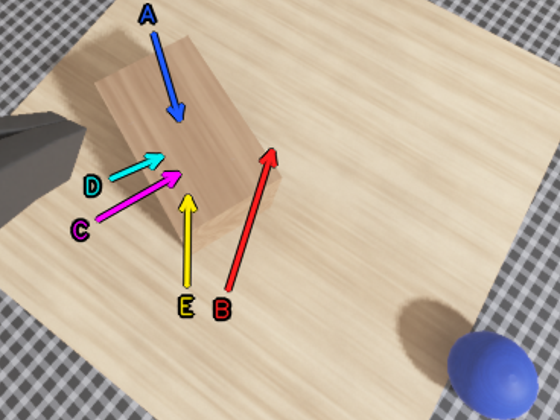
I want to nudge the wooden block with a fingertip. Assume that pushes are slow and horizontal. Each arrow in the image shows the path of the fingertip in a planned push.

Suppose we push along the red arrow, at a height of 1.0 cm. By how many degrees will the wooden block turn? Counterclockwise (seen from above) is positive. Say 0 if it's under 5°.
26
